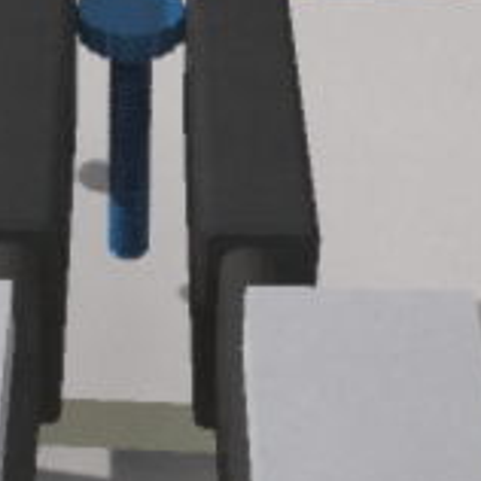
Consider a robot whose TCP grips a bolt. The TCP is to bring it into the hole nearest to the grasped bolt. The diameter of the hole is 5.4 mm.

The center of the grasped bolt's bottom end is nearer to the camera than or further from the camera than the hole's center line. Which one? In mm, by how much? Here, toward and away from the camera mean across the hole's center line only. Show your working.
Bottom at (128, 248), hole at (105, 175)
Gap along the axis ≈ 4.6 mm
Pushed straight in, it lands at (128, 285)
Its miss has a component of 109.4 px nearer to the camera
Scale that way ≈ 6.36 px/mm
Offset = 109.4 / 6.36 = 17.2 mm
Final answer: 17.2 mm nearer
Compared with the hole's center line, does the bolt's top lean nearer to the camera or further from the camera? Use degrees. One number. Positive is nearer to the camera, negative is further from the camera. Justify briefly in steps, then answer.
Bottom at (128, 248)
20 mm back along its center line: (130, 75)
If it were straight, that would be at (130, 75)
The difference has a component of 0.0 px further from the camera
At about 6.36 px/mm, that's 0.0 / 6.36 = 0.0 mm
Its top leans asin(0.0 / 20) = 0° that way
Final answer: 0
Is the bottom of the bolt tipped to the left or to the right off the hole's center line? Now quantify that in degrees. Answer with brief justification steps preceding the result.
Bottom at (128, 248)
20 mm back along its center line: (130, 75)
If it were straight, that would be at (130, 75)
The difference has a component of 0.0 px to the left
At about 11.2 px/mm, that's 0.0 / 11.2 = 0.0 mm
Its top leans asin(0.0 / 20) = 0° that way
Final answer: 0°
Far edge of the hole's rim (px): (106, 159)
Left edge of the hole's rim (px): (80, 174)
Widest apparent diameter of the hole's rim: 51 px
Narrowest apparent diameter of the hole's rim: 31 px
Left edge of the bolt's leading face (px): (108, 247)
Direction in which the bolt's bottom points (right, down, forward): [0.03, 0.85, 0.53]
